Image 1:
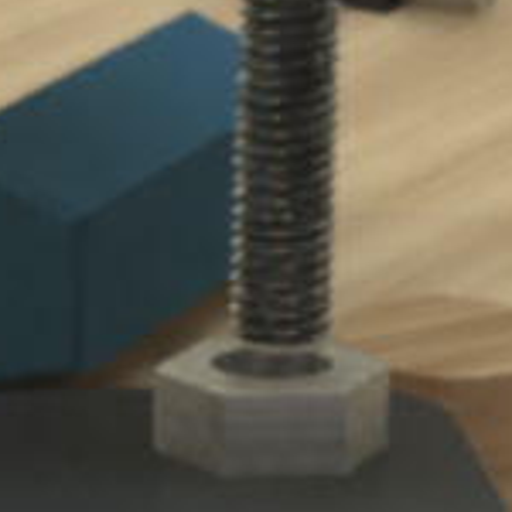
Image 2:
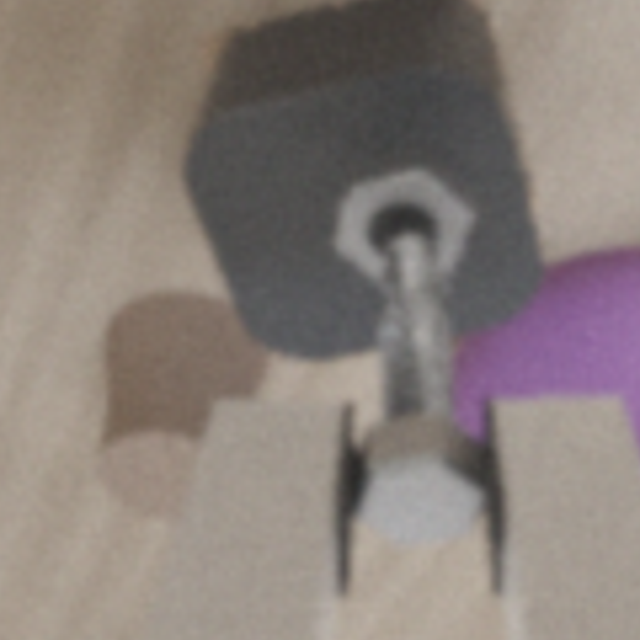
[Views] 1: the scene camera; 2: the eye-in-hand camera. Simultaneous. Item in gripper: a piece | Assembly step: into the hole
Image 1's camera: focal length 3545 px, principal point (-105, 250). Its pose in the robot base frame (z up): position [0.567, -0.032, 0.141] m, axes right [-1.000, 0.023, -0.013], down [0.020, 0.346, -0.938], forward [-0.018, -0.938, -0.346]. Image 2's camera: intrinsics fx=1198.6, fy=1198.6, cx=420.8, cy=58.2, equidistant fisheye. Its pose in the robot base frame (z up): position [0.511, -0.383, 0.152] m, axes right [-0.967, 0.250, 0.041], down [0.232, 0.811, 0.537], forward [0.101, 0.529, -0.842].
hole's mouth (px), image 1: (271, 362)
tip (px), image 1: (280, 342)
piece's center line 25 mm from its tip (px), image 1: (289, 20)
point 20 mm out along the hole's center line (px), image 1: (273, 109)
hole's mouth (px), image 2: (403, 232)
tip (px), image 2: (411, 260)
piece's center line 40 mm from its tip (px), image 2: (420, 493)
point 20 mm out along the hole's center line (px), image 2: (402, 331)
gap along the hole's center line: 2.4 mm
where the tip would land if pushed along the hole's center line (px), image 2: (411, 250)
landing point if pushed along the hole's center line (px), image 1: (279, 372)
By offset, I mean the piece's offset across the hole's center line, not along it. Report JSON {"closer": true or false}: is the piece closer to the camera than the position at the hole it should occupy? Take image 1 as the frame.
{"closer": true}
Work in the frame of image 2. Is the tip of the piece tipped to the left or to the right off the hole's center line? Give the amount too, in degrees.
left, 1 degree
